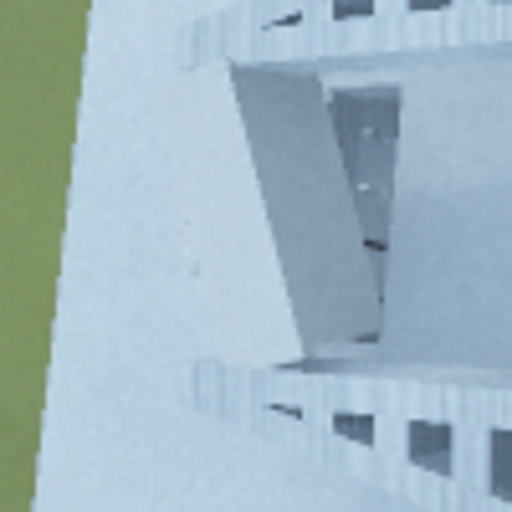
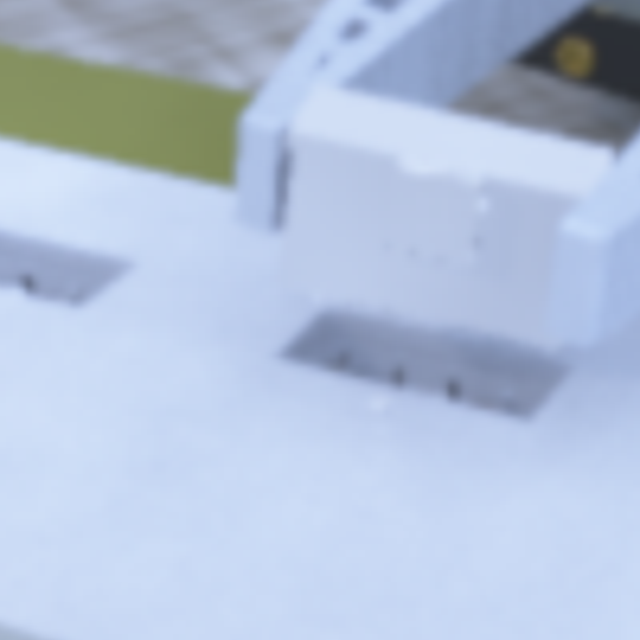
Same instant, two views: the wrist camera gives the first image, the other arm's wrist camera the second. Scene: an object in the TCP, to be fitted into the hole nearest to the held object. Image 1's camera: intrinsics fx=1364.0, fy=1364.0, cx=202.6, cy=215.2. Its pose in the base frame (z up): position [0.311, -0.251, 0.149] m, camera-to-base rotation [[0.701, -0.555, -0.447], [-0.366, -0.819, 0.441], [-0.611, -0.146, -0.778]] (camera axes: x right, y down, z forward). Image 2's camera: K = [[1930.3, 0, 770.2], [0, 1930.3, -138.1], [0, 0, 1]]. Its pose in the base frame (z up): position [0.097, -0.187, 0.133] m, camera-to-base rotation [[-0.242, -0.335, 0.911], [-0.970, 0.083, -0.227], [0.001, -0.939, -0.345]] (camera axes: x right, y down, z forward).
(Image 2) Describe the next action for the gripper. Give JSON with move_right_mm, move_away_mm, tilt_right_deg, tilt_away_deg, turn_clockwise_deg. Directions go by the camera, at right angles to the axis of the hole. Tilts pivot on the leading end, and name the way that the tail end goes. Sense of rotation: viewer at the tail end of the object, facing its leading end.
{"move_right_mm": -1.0, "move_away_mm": 0.1, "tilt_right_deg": -11, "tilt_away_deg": 4, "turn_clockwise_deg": 17}

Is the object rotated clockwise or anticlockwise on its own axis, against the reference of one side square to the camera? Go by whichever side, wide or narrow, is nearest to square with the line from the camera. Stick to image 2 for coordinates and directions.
Clockwise

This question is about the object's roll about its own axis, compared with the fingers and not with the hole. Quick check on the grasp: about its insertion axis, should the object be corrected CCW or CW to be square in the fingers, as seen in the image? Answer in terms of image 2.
CW
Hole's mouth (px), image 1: (354, 211)
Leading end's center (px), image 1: (319, 209)
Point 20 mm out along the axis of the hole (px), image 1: (244, 181)
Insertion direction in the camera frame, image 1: [0.61, 0.15, 0.78]
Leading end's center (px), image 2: (429, 294)
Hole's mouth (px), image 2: (423, 361)
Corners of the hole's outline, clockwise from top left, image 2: (273, 357), (326, 307), (575, 365), (530, 421)
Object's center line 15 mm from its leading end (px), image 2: (451, 159)
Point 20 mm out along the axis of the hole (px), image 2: (410, 177)
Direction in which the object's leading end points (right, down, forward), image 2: [-0.20, 0.91, 0.37]
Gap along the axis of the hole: 7 mm
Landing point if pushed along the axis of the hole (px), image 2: (433, 361)
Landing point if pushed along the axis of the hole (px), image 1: (356, 219)

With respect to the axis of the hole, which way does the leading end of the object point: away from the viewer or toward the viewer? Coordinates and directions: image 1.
Away

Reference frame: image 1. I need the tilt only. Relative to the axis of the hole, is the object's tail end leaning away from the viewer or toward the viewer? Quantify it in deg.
Toward, 5°

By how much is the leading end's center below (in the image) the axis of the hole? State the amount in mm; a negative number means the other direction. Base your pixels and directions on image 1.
1

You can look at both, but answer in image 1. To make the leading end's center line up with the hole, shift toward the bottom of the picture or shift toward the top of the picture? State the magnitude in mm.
Up, 1 mm
